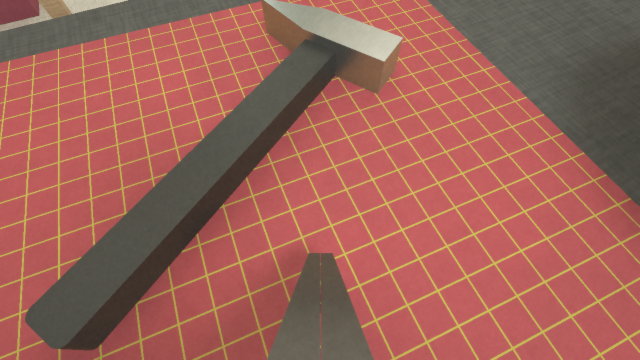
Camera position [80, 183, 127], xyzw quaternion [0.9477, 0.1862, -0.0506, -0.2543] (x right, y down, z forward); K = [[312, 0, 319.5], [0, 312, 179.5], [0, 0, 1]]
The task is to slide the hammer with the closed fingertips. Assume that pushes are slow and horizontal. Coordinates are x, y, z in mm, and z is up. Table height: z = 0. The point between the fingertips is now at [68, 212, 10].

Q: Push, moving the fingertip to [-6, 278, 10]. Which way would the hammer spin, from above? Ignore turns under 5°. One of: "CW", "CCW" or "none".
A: CW
